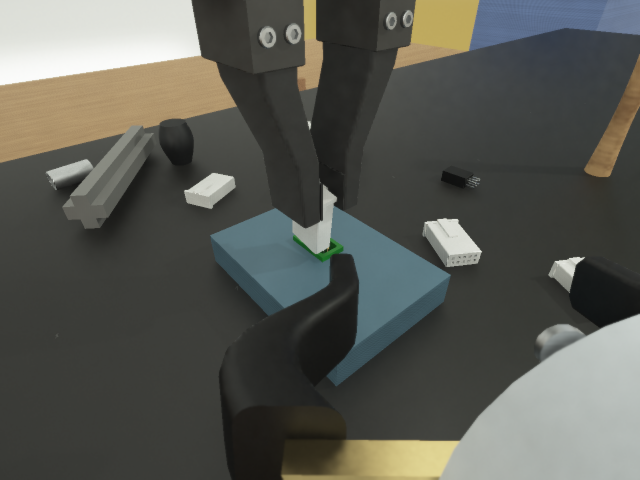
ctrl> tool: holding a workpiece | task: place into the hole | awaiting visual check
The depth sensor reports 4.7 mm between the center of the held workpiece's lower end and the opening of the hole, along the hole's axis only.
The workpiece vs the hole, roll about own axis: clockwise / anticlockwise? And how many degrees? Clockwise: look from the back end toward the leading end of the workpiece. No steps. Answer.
0 deg

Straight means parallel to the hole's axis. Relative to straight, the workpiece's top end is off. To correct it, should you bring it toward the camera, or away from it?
away

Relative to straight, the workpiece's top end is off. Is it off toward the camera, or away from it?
toward

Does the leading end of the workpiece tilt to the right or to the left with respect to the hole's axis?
left

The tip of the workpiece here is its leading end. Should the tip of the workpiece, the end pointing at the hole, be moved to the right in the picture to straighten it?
Yes

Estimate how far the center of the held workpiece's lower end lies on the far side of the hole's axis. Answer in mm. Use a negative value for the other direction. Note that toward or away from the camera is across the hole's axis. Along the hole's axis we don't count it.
-5

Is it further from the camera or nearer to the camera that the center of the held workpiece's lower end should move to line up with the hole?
further

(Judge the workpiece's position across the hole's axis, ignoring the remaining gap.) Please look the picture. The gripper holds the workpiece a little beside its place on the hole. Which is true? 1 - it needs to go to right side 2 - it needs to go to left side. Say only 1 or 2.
1

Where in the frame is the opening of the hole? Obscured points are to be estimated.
(317, 241)

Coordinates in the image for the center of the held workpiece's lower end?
(310, 239)

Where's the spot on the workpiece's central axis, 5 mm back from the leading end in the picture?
(311, 231)

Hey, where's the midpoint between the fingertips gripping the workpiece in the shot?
(314, 204)

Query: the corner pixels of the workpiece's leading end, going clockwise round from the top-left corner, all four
(291, 232), (305, 224), (330, 246), (315, 255)

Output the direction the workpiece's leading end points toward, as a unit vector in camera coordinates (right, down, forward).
[-0.05, 0.68, 0.73]

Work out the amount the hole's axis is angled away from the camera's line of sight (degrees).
53 deg

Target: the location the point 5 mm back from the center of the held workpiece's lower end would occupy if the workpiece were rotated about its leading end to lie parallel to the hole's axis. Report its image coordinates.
(310, 230)

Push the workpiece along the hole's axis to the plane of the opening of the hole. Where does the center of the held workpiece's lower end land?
(310, 247)

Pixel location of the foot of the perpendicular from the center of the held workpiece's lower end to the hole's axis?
(317, 233)
